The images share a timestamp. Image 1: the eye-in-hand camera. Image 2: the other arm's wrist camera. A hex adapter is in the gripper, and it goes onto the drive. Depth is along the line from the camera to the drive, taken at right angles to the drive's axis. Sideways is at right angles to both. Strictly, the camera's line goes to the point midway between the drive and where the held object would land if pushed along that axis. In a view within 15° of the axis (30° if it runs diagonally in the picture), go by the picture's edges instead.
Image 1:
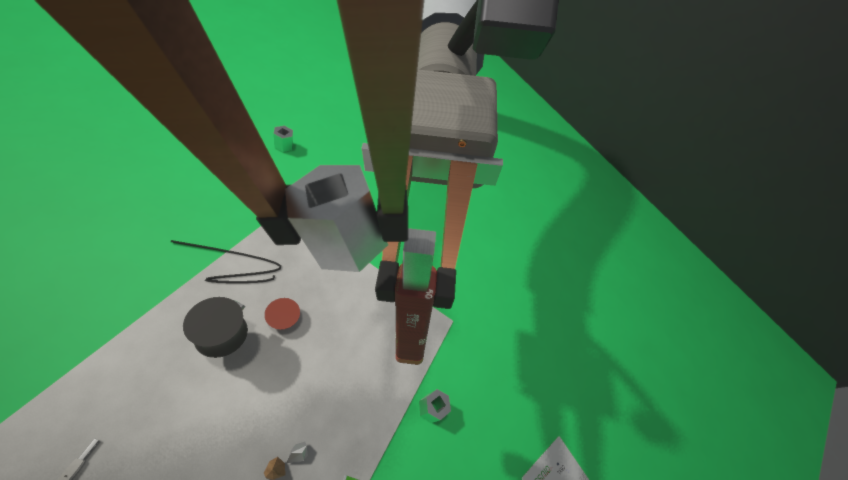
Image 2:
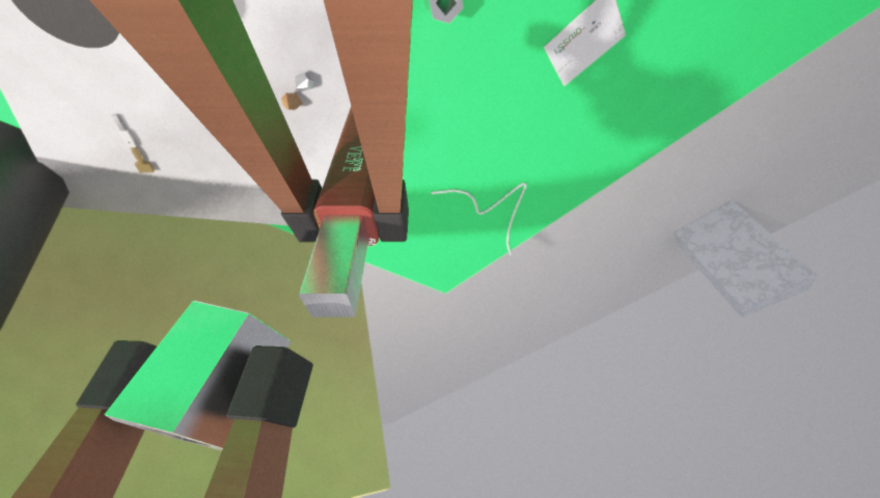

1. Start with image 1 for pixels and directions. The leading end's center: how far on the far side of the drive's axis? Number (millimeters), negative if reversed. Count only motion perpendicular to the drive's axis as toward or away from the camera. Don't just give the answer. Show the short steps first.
Image 1: leading end at [351, 243], drive at [419, 241]
Image 2: leading end at [241, 328], drive at [328, 305]
Let g be the gap along the axis, d the offset away from image 1's camera, and s the offset to the right in image 1
s ≈ -27.4 mm
In image 1 it looks -3.2 mm out along the axis: 0.63 g + 0.77 d + 0.13 s = -3.2
In image 2 it looks 10.6 mm out along the axis: 0.88 g - 0.4 d - 0.26 s = 10.6
Solving: g = 3.0 mm, d = -2.0 mm
Answer: -2.0
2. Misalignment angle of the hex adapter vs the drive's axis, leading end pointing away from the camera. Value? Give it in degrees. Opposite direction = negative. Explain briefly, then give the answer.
Leading end at [351, 243]
20 mm back along its center line: [334, 207]
If it were straight, that would be at [345, 207]
The difference has a component of 1.5 px away from the camera
At about 2.06 px/mm, that's 1.5 / 2.06 = 0.7 mm
Its rear end leans asin(0.7 / 20) = 2° that way, so its leading end points toward the camera
Answer: -2
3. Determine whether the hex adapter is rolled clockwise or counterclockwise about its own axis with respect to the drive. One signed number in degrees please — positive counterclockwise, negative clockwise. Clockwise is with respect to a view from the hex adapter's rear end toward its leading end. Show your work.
Across its leading end, its midline runs from [319, 255] to [383, 232]
Matched to the drive, that would run from [320, 243] to [384, 243]
So it's rolled about 25° counterclockwise
Answer: 25
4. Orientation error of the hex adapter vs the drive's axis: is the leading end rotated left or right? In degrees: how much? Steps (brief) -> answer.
Leading end at [351, 243]
20 mm back along its center line: [334, 207]
If it were straight, that would be at [345, 207]
The difference has a component of 11.5 px left
At about 2.95 px/mm, that's 11.5 / 2.95 = 3.9 mm
Its rear end leans asin(3.9 / 20) = 11° that way, so its leading end points right
Answer: 11° right
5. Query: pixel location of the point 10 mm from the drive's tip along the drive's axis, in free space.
[421, 225]
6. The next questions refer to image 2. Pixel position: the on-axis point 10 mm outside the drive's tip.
[319, 340]
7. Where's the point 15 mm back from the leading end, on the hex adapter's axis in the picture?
[208, 381]
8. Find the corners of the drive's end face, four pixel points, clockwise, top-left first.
[297, 293], [346, 293], [355, 317], [312, 317]
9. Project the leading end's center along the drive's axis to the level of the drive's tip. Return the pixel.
[245, 319]
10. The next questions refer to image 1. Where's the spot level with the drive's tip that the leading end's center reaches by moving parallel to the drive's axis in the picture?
[352, 248]
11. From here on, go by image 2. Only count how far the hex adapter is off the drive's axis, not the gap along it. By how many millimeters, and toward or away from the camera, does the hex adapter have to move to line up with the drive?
19.0 mm toward the camera.
